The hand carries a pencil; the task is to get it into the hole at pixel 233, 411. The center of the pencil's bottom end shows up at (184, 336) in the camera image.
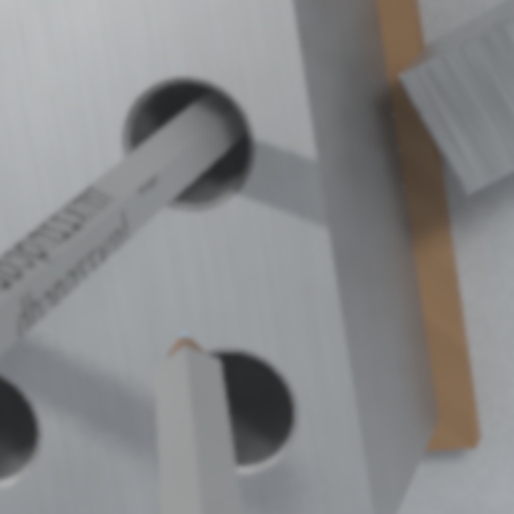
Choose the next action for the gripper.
Swing the pencil's back end 17° to the left and 2° toward the bottom of the picture, pivoting on its leading end. Move the pencil 16 mm toward the bottom of the picture. Then guide it straight in.
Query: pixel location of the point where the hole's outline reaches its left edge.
(175, 405)
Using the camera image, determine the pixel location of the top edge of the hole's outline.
(234, 354)
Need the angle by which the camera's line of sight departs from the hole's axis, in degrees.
25°
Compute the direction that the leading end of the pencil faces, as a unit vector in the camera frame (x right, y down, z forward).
[-0.01, -0.24, 0.97]
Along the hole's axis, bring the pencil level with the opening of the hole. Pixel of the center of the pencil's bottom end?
(230, 282)
